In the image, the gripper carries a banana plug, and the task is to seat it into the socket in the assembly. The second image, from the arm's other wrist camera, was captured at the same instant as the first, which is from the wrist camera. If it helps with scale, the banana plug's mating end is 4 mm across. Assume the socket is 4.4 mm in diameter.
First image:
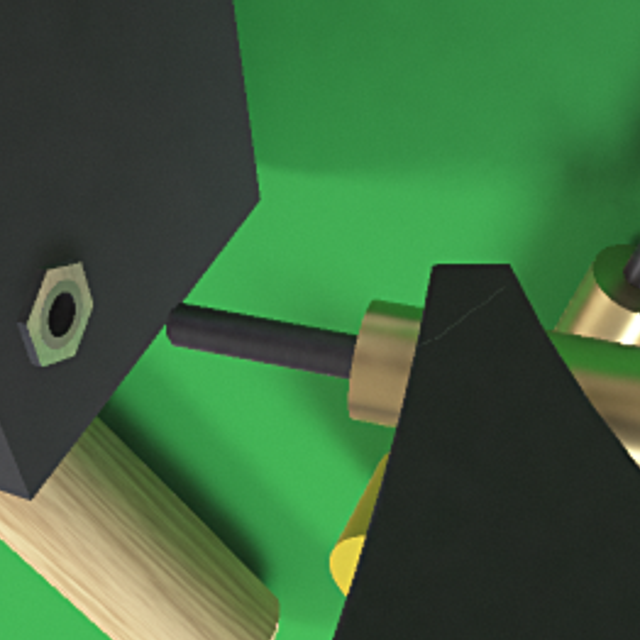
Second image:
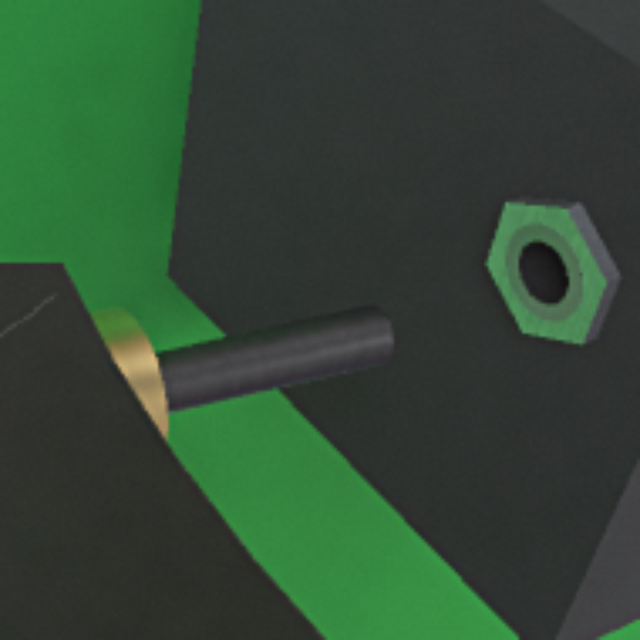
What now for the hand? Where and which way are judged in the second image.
Tilt the banana plug's back end 8.4° toward the bottom of the picture and 2.2° to the near side, pivoting on its tip. Shift the banana plug 1.8 mm to the near side. Then guide it straight in.
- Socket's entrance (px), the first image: (61, 314)
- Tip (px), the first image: (171, 323)
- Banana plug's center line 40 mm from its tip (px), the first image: (618, 407)
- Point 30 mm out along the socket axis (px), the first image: (355, 391)
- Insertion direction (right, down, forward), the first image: [-0.91, -0.26, 0.33]
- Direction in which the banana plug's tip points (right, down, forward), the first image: [-0.96, -0.20, 0.20]
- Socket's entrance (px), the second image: (543, 273)
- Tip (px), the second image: (383, 332)
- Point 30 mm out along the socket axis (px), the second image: (152, 431)
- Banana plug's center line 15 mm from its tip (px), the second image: (172, 380)
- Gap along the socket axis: 11.4 mm
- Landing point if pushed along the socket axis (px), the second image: (525, 275)
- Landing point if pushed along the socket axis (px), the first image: (65, 295)
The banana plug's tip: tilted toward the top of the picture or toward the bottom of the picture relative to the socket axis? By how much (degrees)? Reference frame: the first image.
Down, 3.6°
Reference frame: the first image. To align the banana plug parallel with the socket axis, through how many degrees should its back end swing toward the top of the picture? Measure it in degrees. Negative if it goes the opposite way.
-3.6
